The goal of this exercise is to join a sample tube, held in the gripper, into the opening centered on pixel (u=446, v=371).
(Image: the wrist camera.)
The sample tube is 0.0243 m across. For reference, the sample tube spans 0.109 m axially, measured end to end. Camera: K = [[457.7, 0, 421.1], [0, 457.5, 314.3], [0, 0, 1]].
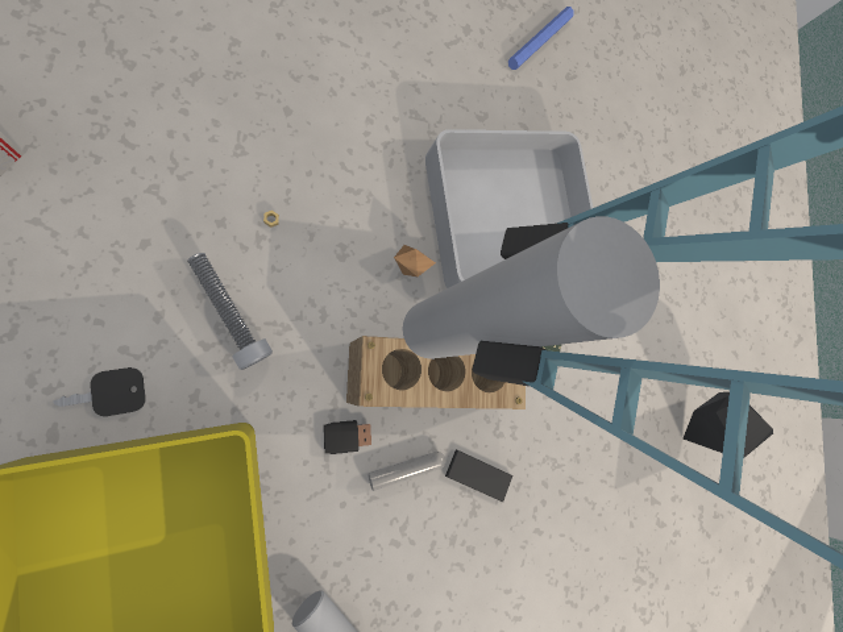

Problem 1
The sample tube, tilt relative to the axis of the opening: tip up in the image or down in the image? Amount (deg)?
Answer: up, 1°

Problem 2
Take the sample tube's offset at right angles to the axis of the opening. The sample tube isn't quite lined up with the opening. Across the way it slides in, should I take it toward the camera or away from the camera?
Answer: away
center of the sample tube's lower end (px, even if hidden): (429, 329)
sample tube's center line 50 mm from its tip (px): (481, 314)
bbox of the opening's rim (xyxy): [428, 351, 465, 391]
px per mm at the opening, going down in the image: 1.6
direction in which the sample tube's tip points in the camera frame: [-0.31, 0.13, 0.94]
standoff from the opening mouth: 90 mm
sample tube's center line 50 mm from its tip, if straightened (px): (479, 312)
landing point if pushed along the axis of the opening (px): (383, 346)
